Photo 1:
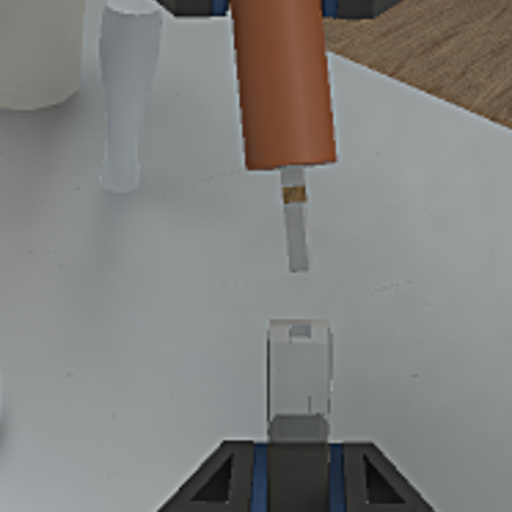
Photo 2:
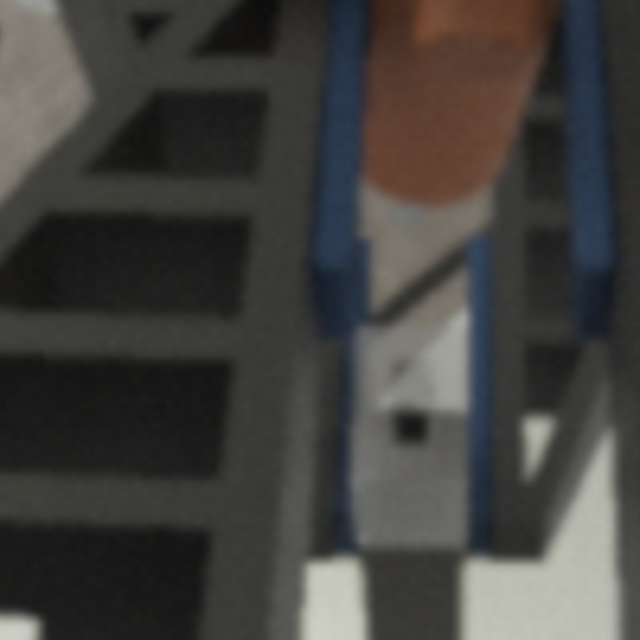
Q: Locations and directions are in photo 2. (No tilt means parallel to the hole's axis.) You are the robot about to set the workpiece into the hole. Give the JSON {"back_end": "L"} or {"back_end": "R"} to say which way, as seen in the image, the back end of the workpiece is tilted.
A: {"back_end": "R"}

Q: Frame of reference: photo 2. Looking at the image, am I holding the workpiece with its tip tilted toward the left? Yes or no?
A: Yes

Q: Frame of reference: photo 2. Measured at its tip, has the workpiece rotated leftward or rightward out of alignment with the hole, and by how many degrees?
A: Leftward, 6°

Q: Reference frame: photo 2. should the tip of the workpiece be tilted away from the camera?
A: no

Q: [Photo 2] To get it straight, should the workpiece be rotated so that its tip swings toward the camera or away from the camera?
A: Toward the camera

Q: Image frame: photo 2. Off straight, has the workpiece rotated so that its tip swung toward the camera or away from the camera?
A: Away from the camera

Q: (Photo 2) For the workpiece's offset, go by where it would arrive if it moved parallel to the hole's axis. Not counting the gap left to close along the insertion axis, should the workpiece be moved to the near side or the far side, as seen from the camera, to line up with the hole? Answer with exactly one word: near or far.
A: near

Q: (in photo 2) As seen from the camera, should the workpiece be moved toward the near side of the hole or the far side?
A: near

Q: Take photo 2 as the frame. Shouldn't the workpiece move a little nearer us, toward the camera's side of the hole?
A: Yes
